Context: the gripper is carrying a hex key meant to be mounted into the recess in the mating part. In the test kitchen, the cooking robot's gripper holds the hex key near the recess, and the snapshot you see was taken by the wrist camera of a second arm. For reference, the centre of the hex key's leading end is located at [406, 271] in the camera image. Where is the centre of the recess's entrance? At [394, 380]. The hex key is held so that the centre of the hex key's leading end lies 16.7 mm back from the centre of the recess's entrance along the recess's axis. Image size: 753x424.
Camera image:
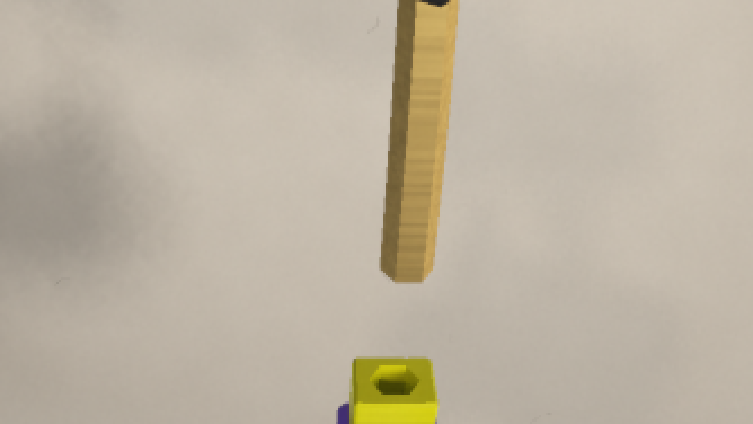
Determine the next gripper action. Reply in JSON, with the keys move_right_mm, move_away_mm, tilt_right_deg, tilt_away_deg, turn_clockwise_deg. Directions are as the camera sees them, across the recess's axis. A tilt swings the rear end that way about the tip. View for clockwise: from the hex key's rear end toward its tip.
{"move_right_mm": 0.0, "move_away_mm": 0.0, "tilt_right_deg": 0, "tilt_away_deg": 0, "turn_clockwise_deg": 0}
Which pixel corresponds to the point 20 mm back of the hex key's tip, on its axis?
[420, 113]
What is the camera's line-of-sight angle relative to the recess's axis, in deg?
48
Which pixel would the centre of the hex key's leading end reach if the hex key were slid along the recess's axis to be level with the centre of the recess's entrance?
[394, 380]
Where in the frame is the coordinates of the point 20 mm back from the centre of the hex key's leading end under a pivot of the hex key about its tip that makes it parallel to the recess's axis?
[420, 113]
